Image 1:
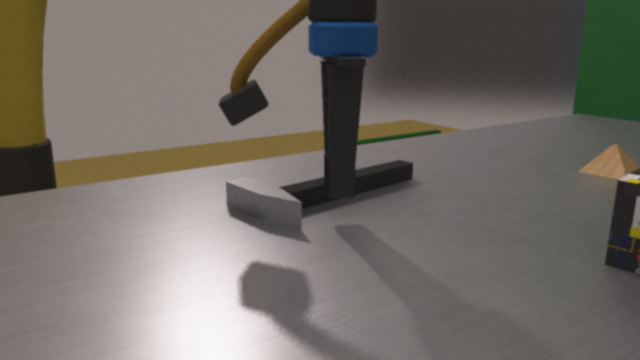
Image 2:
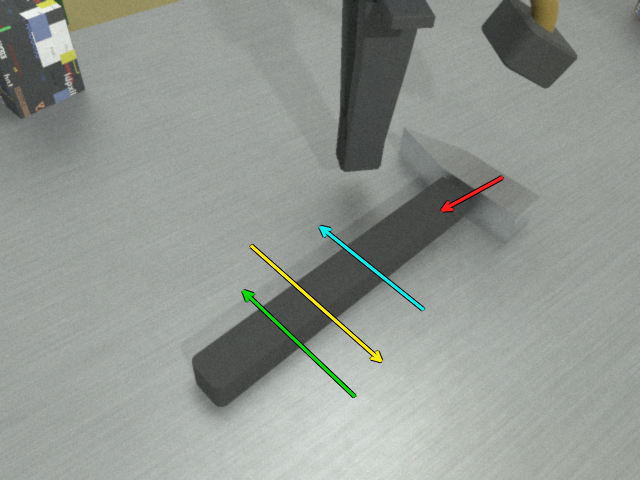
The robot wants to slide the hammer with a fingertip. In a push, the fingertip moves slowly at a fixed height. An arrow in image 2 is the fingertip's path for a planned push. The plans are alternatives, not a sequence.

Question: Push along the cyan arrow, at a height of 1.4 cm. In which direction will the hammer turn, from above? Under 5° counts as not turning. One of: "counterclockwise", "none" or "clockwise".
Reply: clockwise

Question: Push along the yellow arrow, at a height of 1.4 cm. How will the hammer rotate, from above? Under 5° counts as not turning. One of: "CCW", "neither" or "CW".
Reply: CCW
